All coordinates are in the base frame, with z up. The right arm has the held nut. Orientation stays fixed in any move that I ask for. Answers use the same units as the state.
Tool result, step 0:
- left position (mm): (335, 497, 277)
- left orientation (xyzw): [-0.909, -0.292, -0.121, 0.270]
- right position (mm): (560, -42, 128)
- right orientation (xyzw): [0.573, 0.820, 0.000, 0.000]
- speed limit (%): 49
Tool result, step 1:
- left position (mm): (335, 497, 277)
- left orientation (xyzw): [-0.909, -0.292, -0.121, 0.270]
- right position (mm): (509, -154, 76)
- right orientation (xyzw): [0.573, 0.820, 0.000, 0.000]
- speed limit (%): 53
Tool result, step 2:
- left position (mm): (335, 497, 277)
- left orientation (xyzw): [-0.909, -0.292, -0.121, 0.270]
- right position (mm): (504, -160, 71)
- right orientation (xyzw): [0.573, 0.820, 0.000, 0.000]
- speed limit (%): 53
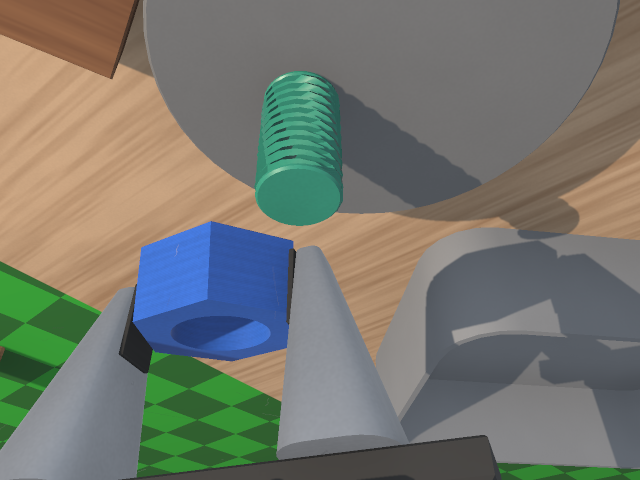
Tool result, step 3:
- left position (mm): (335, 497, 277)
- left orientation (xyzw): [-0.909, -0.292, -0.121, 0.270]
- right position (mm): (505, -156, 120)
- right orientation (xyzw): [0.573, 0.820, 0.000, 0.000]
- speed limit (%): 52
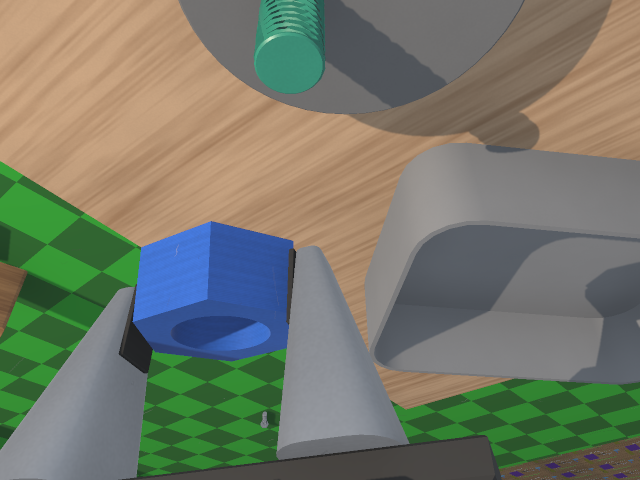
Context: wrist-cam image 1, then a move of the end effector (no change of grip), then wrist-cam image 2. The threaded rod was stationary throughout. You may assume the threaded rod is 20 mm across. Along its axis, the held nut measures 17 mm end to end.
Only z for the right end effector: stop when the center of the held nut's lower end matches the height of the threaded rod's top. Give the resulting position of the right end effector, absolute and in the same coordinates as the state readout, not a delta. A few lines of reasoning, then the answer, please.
Now at (505, -156, 120)
Move by (0, 0, -57)
x: 505 + 0 = 505
y: -156 + 0 = -156
z: 120 - 57 = 63
Final answer: (505, -156, 63)
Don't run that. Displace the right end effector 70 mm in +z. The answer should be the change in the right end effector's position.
(0, 0, 70)
